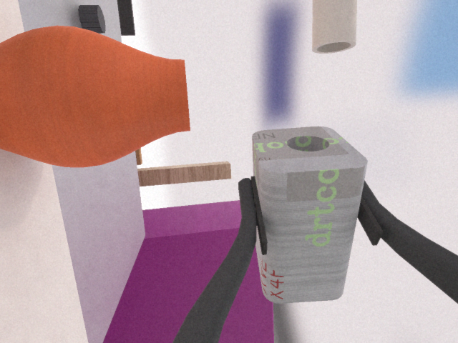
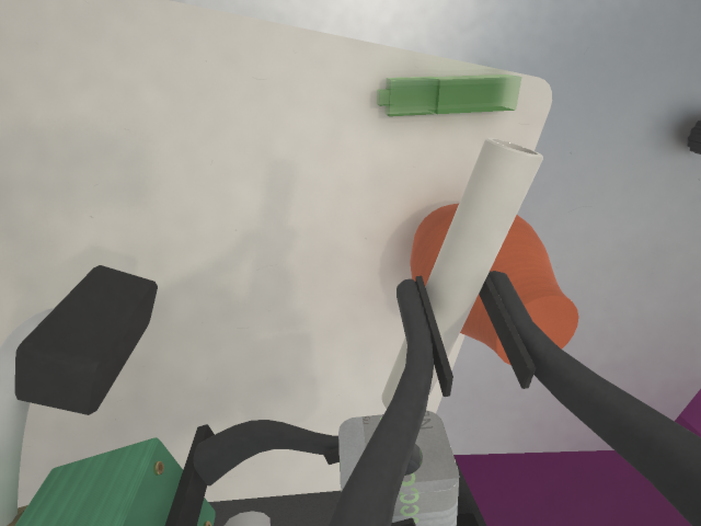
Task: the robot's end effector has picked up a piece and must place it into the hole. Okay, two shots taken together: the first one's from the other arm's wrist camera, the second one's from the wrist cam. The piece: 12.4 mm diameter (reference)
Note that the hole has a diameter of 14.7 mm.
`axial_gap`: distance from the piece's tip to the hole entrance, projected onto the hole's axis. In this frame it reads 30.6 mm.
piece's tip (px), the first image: x=333, y=47
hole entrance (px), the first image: x=307, y=143
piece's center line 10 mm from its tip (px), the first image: x=334, y=12
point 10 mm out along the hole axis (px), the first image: x=309, y=115
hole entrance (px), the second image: x=400, y=455
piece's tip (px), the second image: x=401, y=402
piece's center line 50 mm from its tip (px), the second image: x=467, y=254
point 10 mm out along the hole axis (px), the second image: x=400, y=435
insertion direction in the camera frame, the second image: [0.08, 0.89, 0.45]
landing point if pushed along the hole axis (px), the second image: x=404, y=471
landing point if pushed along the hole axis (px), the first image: x=324, y=141
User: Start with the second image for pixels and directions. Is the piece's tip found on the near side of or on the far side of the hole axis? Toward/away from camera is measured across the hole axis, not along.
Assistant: near side
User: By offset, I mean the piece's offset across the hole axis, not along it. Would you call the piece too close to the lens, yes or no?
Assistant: Yes
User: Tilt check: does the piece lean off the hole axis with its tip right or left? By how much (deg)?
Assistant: left, 19°
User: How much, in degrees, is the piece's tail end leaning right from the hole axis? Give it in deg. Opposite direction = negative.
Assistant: 19
